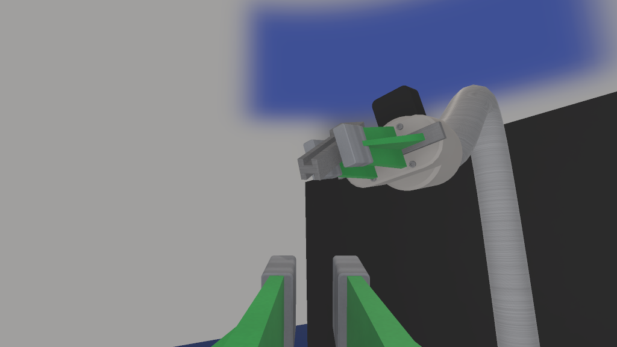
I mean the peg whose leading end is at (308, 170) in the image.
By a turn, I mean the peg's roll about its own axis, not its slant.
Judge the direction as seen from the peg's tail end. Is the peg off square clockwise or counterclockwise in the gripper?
Counterclockwise

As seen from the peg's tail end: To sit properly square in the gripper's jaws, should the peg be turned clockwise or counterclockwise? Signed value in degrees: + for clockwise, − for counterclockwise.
+22

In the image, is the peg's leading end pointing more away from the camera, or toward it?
Toward

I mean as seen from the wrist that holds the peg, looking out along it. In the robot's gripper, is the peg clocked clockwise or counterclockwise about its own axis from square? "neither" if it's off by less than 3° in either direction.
Counterclockwise

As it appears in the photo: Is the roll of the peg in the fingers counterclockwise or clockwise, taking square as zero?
Clockwise
